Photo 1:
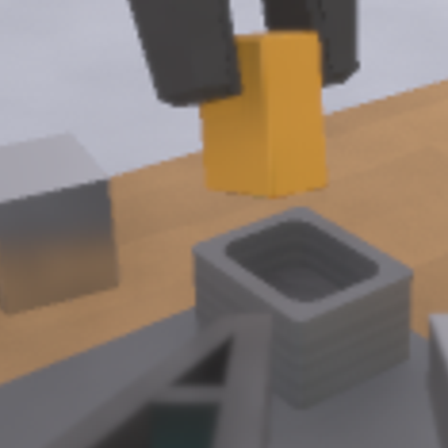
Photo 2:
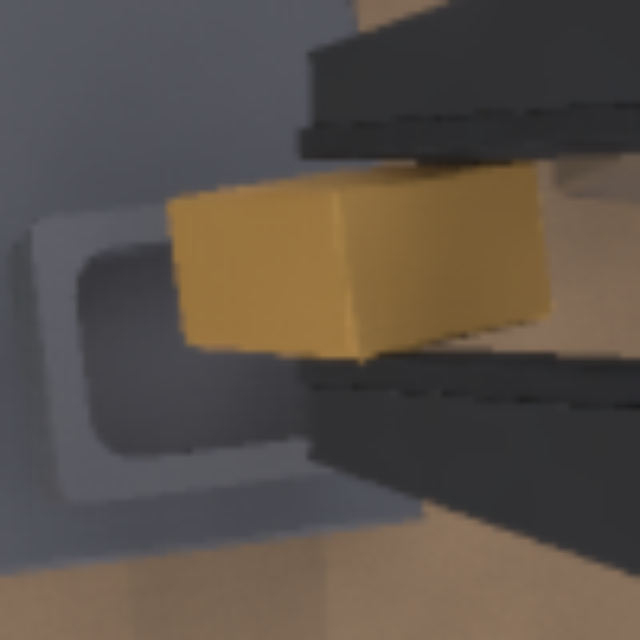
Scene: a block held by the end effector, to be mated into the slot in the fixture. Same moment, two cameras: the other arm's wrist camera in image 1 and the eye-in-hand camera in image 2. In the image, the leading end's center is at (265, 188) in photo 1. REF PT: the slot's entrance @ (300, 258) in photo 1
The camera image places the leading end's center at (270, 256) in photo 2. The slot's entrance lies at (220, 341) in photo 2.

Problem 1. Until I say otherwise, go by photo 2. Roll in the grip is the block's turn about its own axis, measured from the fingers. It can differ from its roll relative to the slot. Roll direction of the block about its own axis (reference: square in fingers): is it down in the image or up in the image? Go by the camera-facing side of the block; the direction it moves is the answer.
Down
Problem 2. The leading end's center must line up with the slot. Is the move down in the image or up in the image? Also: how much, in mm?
Down, 5.9 mm
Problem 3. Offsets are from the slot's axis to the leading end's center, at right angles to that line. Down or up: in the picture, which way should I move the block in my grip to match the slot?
down
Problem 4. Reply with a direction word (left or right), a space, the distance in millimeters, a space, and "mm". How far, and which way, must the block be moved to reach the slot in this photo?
left 1.0 mm
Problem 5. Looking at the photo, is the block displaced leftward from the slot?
No
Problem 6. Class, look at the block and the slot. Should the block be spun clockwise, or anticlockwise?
clockwise
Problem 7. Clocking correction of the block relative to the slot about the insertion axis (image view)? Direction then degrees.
CW 4 deg
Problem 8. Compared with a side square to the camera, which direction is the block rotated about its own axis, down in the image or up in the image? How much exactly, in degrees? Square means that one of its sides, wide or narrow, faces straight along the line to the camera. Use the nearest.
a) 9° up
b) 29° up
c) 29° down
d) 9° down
d
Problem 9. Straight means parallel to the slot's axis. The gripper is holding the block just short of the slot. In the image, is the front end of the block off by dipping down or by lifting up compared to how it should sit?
up
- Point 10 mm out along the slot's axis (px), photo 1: (299, 207)
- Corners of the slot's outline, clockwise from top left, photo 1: (213, 247), (299, 215), (390, 270), (302, 308)
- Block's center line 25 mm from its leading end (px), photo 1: (255, 37)
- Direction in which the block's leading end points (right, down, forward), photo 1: [0.06, 0.98, 0.17]
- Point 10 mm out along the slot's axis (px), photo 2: (246, 332)
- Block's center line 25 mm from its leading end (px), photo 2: (446, 256)
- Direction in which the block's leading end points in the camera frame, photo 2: [-0.30, 0.00, 0.95]
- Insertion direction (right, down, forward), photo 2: [-0.02, 0.12, 0.99]
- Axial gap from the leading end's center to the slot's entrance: 14.8 mm
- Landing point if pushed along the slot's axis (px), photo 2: (230, 275)
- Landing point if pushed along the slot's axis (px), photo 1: (267, 265)
